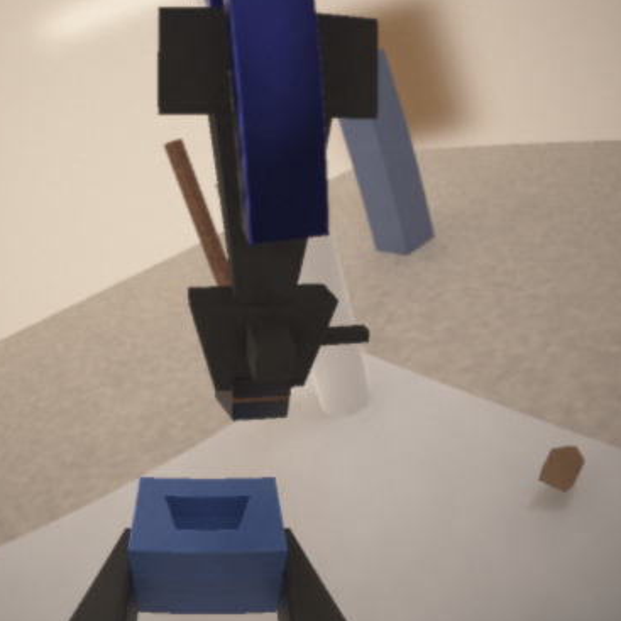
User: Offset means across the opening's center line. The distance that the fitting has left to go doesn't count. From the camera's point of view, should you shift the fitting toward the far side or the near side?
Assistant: The near side

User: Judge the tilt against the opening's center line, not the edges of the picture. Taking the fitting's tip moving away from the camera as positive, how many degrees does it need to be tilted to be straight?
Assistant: 2°

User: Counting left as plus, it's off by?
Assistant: -8.7 mm

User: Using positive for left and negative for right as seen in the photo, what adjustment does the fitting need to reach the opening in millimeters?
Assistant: +8.7 mm

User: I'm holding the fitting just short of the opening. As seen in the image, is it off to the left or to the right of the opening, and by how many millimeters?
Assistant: To the right, 8.7 mm

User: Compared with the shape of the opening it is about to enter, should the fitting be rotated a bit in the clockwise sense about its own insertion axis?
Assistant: Yes
